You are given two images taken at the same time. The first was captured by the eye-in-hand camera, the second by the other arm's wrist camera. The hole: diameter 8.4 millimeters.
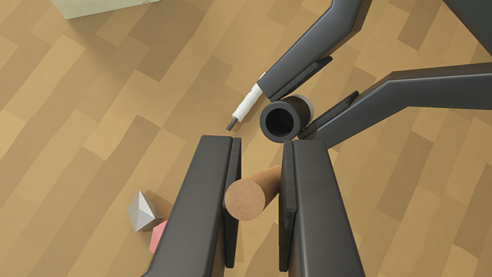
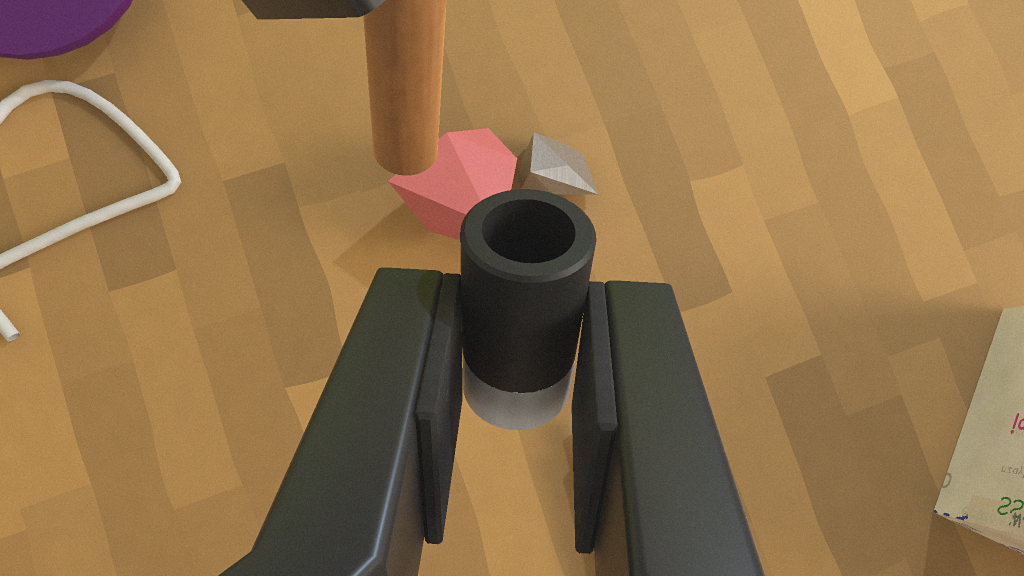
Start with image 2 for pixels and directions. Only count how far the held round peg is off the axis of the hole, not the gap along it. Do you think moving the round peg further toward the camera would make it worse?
No

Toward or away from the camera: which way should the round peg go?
Toward the camera

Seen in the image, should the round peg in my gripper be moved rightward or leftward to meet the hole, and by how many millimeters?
Rightward, 11.4 mm

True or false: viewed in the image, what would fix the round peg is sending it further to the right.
True

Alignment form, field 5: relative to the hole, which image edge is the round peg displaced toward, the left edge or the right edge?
Left edge

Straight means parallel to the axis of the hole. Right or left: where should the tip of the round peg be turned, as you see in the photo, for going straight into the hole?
right

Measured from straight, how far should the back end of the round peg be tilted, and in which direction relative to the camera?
16°, away from the camera

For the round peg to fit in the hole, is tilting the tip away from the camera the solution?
No

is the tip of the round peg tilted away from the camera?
yes
